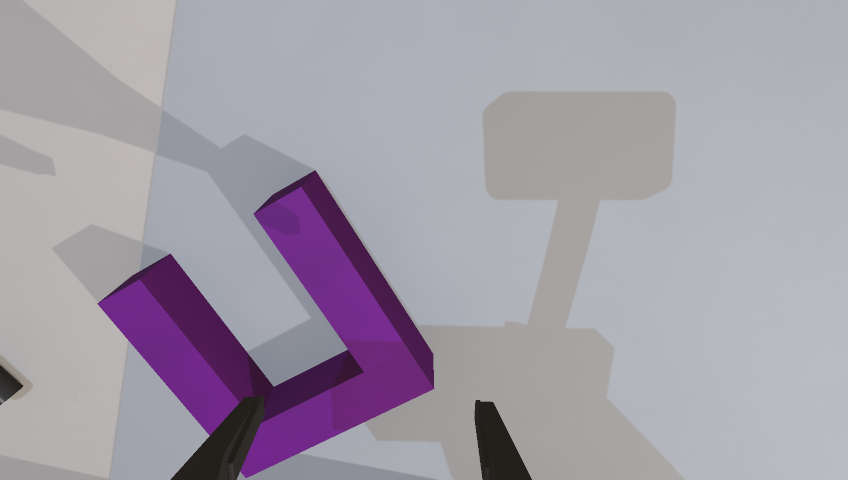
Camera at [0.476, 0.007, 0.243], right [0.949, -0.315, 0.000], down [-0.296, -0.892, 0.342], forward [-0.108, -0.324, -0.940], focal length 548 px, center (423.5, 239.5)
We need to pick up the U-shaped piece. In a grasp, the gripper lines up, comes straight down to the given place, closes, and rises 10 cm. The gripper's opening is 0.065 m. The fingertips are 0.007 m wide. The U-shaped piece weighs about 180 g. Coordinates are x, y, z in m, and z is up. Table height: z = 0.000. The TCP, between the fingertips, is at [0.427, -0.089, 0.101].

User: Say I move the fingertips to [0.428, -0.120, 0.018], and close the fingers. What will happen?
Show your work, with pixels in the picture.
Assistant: Open fingertips: [341, 347] and [480, 350]
Their height above the table: 0.018 m
Way in: clear.
The fingers overlap it by 0.012 m from their tips.
Width at the pads: 0.031 m
Once gripped, the pads press on it about 20° from head-on.
Weight: about 180 g
Center of mass: [290, 345], 0.047 m horizontally from the middle of where it's gripped
The pads can hold that.
Answer: It's held firmly, and lifts cleanly.
